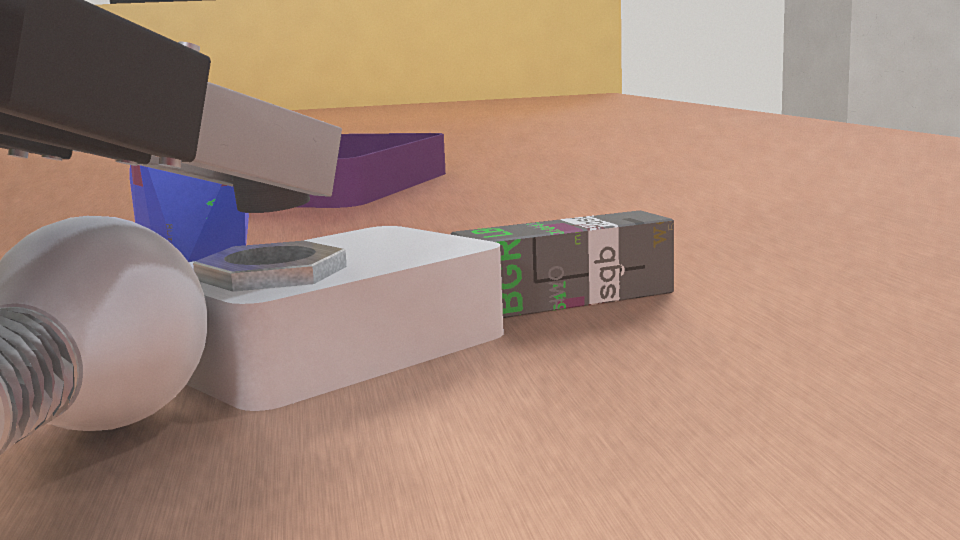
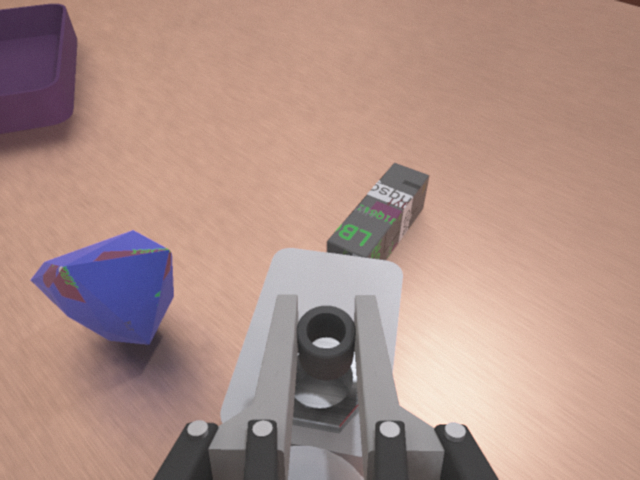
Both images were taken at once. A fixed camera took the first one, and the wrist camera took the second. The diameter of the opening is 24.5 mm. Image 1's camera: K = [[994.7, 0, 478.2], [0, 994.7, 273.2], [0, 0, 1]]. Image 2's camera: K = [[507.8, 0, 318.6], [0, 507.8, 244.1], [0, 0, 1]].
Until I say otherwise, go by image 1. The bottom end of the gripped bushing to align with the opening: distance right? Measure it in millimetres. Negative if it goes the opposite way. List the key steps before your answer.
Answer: Bottom at [273, 204], opening at [270, 254]
Gap along the axis ≈ 14.0 mm
Pushed straight in, it lands at [278, 255]
Its miss has a component of 8.1 px right
Scale that way ≈ 3.75 px/mm
Offset = 8.1 / 3.75 = 2.2 mm
Final answer: -2.2
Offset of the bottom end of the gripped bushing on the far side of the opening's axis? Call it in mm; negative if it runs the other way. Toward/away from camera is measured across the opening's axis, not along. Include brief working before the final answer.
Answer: Image 1: bottom at [273, 204], opening at [270, 254]
Image 2: bottom at [326, 354], opening at [320, 376]
Let g be the gap along the axis, d the offset away from image 1's camera, and s the offset to the right in image 1
s ≈ 2.1 mm
In image 1 it looks 13.5 mm out along the axis: 0.98 g + 0.19 d = 13.5
In image 2 it looks 2.2 mm across the axis (right is positive): -0.74 d + 0.67 s = 2.2
Solving: g = 14.0 mm, d = -1.1 mm
Final answer: -1.1
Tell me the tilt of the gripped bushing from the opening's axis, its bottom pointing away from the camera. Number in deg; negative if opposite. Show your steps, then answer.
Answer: If it were straight, the gripped bushing would be seen about 82° from end-on
It's seen about 79° from end-on
Its rear end leans 82 - 79 = 3° towards the camera, so its bottom points away from the camera
Final answer: 3
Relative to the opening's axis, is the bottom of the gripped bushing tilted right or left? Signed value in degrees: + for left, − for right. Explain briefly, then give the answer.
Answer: Bottom at [273, 204]
10 mm back along its center line: [268, 167]
If it were straight, that would be at [270, 166]
The difference has a component of 2.5 px left
At about 3.84 px/mm, that's 2.5 / 3.84 = 0.7 mm
Its rear end leans asin(0.7 / 10) = 4° that way, so its bottom points right
Final answer: -4
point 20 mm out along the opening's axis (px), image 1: [263, 181]
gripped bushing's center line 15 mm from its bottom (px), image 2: [326, 333]
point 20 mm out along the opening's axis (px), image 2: [319, 347]
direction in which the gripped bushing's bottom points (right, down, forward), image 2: [0.01, 0.62, 0.78]
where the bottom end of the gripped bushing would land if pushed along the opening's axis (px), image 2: [326, 374]
